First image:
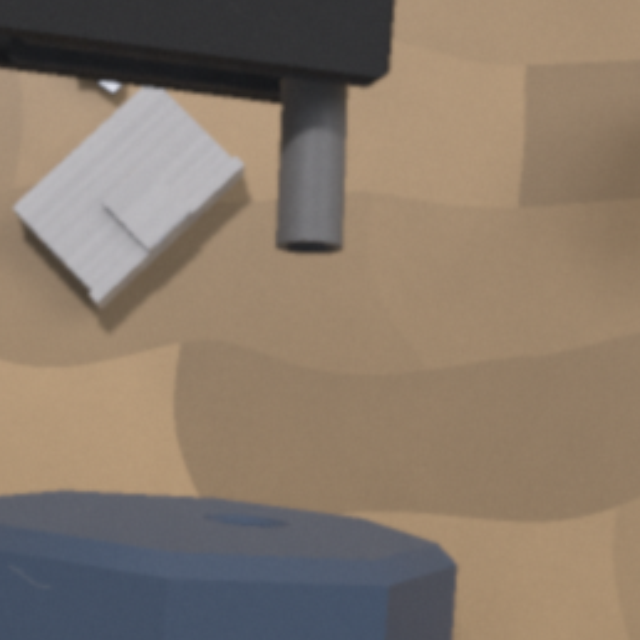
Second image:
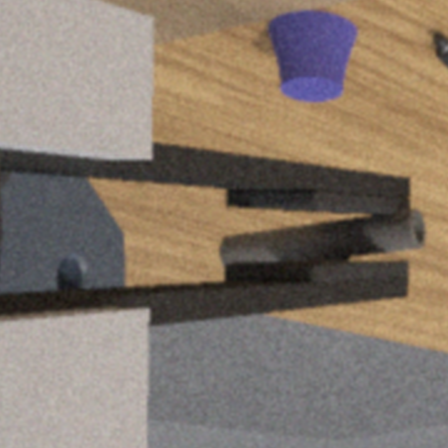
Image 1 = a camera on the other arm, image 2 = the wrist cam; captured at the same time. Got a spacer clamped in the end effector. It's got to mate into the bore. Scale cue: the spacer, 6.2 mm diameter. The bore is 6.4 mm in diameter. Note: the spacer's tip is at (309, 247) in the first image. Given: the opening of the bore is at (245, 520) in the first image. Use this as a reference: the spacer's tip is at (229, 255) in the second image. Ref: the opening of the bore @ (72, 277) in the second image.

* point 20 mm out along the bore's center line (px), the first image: (264, 290)
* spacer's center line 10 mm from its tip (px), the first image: (313, 141)
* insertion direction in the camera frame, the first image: [-0.08, 1.00, -0.06]
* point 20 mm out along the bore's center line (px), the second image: (186, 279)
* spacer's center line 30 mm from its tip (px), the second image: (408, 229)
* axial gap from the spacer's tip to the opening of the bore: 24.4 mm
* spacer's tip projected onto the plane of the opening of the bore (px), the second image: (93, 252)
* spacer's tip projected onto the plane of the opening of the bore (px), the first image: (288, 517)
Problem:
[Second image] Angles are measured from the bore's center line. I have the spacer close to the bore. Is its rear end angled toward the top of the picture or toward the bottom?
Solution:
Top
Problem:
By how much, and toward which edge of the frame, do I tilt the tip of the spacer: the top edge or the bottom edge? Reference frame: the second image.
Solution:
8.3° toward the top edge
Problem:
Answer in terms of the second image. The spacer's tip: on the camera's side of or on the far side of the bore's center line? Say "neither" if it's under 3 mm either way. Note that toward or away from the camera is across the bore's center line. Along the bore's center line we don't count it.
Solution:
far side
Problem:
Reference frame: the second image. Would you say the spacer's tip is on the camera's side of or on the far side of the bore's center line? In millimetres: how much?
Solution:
far side, 4.9 mm
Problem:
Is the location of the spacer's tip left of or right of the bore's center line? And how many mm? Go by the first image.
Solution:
right, 3.7 mm
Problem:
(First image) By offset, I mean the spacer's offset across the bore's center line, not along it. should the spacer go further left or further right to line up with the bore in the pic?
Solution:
further left
